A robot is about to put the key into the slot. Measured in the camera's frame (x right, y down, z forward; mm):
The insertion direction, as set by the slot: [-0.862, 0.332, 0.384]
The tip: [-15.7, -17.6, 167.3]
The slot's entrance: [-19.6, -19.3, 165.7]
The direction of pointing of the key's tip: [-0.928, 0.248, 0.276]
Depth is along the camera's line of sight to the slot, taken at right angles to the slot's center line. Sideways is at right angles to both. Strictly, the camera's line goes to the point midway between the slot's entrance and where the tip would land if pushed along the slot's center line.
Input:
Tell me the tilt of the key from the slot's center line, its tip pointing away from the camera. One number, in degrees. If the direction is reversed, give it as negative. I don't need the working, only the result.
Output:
-5

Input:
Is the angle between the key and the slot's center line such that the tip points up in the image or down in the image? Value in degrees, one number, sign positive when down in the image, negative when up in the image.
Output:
-7

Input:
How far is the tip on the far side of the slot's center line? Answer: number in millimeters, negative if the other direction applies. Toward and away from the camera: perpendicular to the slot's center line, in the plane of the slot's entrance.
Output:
+2

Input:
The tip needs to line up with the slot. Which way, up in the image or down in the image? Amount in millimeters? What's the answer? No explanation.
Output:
up, 3 mm
